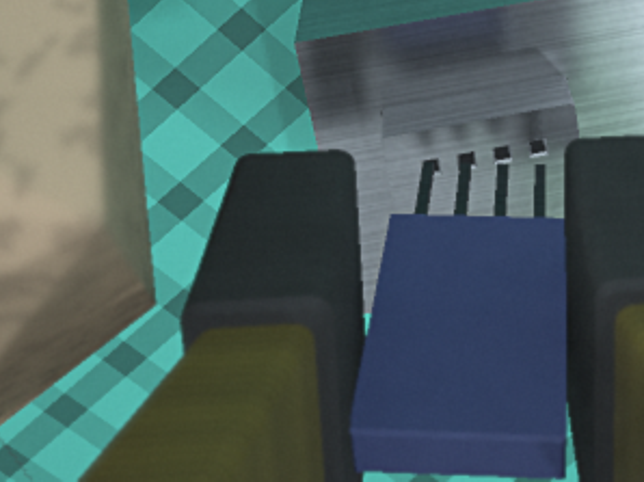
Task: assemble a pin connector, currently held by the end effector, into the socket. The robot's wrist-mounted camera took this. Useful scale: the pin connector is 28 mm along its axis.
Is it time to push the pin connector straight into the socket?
Not yet. Tilt the pin connector's back end 10 degrees to the right and 8 degrees toward the viewer, pivoting on its leading end. Turn it 7 degrees anticlockwise, as seen from its back end. Shift the pin connector 0.9 mm away from the viewer. Then push it straight in.

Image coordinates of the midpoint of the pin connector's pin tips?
(484, 167)

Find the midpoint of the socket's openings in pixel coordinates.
(484, 157)

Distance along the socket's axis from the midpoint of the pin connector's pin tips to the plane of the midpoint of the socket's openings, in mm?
2.8 mm

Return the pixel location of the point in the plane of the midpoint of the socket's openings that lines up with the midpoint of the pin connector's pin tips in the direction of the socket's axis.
(482, 150)

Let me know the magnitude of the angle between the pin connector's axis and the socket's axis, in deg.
12
